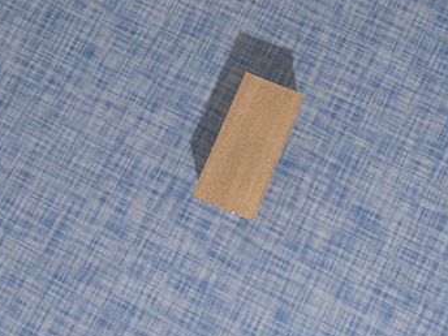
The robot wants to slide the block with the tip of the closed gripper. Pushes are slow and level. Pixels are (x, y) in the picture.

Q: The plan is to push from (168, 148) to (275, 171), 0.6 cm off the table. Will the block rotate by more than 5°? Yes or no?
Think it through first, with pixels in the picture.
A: In the picture, it goes mostly right.
The center of mass is at (249, 149).
The push's line passes below the center of mass.
Pushing right, below the center of mass, turns it counterclockwise.
Answer: Yes
